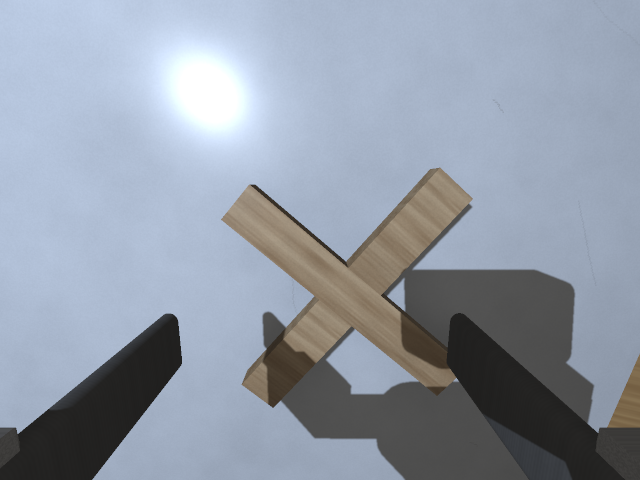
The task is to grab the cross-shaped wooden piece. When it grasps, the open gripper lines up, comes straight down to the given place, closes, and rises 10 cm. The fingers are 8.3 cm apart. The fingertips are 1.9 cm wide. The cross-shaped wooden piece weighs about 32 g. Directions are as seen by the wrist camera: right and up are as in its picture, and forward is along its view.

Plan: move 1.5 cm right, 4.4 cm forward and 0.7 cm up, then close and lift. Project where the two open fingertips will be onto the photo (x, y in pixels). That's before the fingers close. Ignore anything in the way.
[258, 293] and [438, 293]

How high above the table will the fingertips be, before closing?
0.7 cm

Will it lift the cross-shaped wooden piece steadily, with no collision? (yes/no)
yes

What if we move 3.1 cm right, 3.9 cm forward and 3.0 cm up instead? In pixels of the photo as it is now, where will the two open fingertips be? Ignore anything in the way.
[293, 244] and [479, 244]

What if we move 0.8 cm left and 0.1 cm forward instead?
[156, 340] and [420, 339]
